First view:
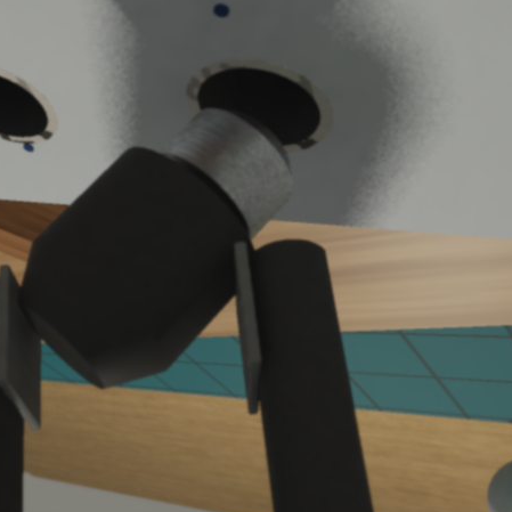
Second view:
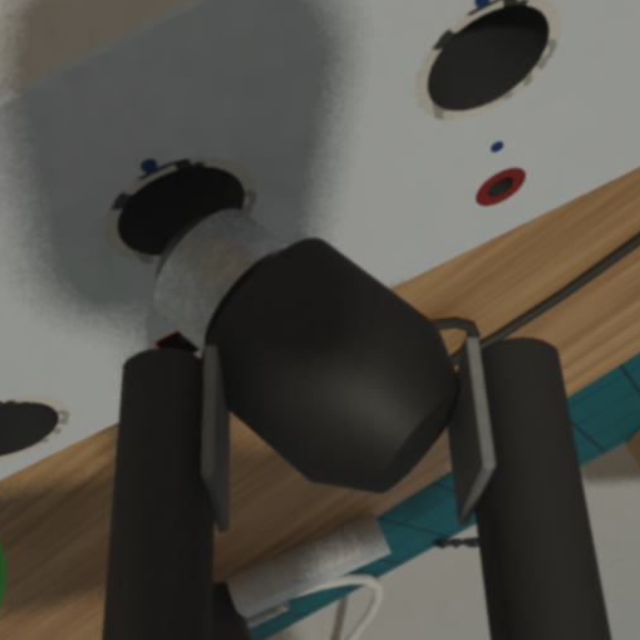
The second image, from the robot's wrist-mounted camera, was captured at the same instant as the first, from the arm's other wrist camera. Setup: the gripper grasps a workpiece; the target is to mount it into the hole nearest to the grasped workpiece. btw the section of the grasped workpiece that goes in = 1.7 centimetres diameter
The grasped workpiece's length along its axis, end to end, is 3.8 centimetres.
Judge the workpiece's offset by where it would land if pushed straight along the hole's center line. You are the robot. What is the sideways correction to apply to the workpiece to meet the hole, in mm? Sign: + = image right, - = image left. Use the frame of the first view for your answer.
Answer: -0.9 mm
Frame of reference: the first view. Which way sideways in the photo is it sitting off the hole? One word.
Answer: right
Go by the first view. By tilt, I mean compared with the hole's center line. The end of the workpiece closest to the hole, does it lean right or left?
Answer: It leans right.
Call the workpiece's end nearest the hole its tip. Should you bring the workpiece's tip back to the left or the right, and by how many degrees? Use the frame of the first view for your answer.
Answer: The left, 25°
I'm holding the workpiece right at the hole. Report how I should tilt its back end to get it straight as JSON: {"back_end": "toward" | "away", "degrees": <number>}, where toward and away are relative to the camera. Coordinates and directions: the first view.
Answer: {"back_end": "toward", "degrees": 5}
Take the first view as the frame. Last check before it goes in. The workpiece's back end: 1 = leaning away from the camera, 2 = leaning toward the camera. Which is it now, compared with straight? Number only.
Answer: 1
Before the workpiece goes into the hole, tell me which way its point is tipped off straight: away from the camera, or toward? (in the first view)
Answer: Toward
